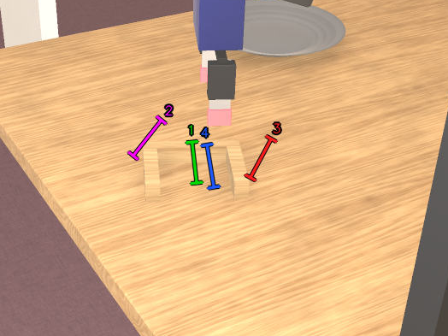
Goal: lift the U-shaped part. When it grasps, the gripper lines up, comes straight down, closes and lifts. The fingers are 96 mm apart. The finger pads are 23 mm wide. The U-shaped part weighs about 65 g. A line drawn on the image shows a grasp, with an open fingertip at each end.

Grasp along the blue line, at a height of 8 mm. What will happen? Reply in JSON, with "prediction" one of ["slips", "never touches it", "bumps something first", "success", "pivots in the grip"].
{"prediction": "success"}
